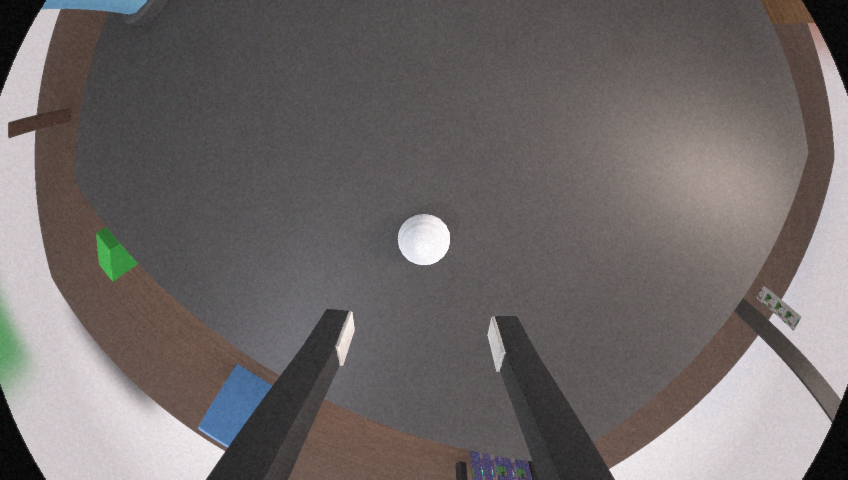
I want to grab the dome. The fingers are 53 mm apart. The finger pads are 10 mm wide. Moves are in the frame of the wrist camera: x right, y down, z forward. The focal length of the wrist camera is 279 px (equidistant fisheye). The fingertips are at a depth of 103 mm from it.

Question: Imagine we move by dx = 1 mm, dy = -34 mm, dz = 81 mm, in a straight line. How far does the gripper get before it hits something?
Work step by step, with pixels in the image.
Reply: Path of the gripper's tip: (421, 324) to (424, 237)
Height above the table: 104 mm to 16 mm
Nothing is in the way.
Answer: All the way
